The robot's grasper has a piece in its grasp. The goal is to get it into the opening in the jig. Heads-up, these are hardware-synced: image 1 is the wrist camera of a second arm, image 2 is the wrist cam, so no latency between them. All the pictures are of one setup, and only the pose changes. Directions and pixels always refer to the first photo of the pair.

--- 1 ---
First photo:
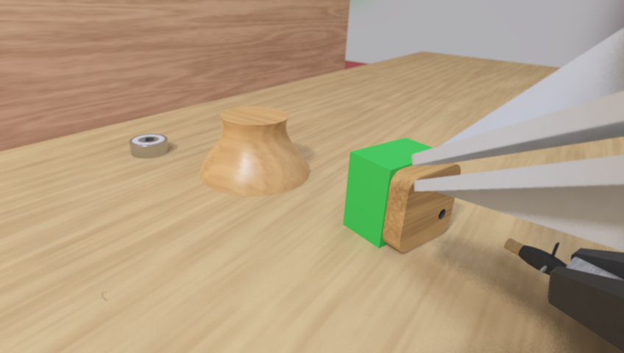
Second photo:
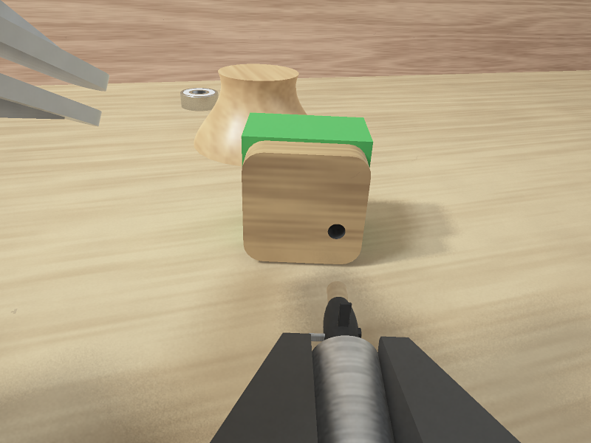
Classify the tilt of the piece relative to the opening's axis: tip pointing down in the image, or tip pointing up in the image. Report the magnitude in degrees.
1° up
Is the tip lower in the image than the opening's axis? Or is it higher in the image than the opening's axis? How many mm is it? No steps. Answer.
1.5 mm higher

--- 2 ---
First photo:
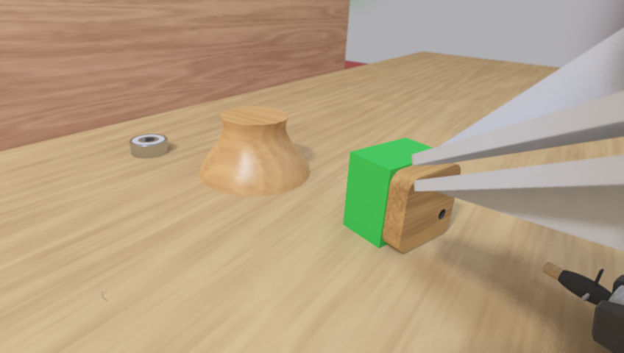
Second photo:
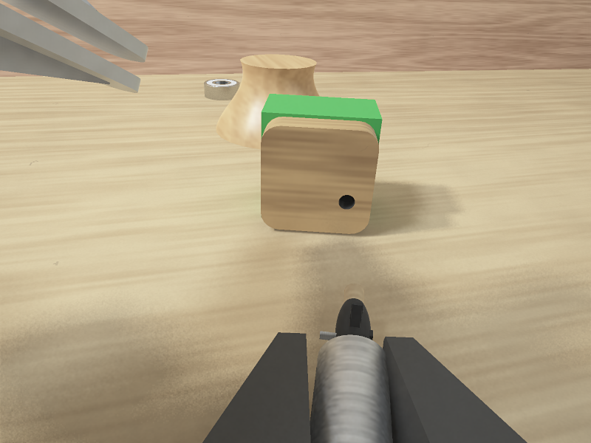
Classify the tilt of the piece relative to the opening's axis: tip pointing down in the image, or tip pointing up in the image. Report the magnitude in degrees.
2° up
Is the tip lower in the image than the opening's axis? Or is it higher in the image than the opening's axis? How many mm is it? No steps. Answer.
0.1 mm lower

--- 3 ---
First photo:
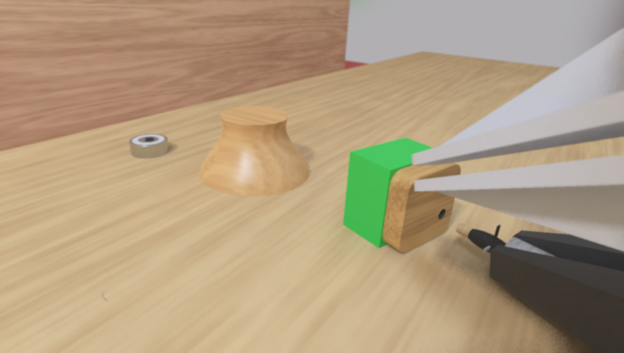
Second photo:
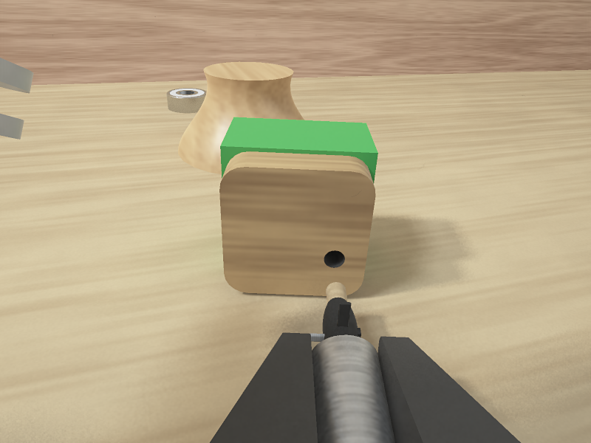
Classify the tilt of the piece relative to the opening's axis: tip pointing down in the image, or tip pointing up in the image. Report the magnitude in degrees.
0°
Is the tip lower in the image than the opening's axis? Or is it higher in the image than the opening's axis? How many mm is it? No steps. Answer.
2.1 mm lower

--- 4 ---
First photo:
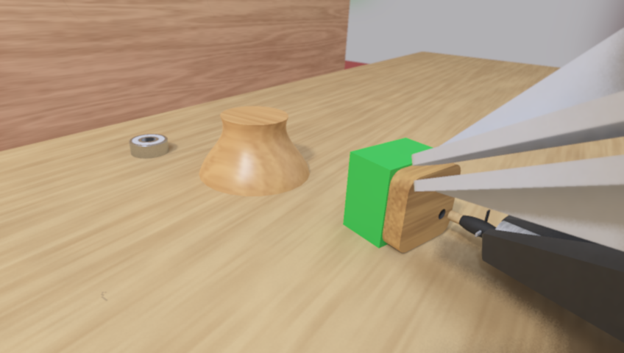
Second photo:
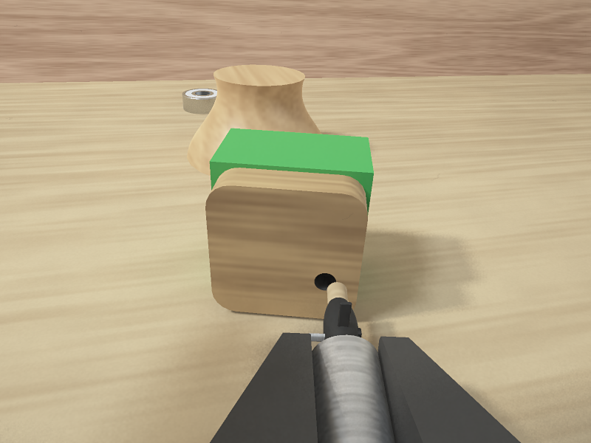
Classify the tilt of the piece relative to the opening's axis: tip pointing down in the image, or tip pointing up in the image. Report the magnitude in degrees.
3° down
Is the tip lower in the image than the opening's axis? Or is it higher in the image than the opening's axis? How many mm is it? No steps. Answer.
1.5 mm higher
